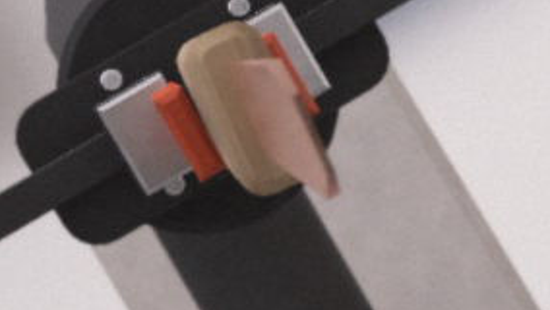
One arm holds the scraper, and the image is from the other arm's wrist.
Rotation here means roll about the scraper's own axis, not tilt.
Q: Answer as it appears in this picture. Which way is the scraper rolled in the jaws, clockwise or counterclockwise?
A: Clockwise
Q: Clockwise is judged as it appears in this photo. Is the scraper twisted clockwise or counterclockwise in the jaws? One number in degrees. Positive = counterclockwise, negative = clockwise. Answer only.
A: -6
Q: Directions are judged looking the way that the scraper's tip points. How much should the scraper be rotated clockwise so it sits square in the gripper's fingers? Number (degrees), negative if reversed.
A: 6
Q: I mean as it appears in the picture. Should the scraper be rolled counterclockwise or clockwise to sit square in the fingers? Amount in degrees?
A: Counterclockwise, 6 deg
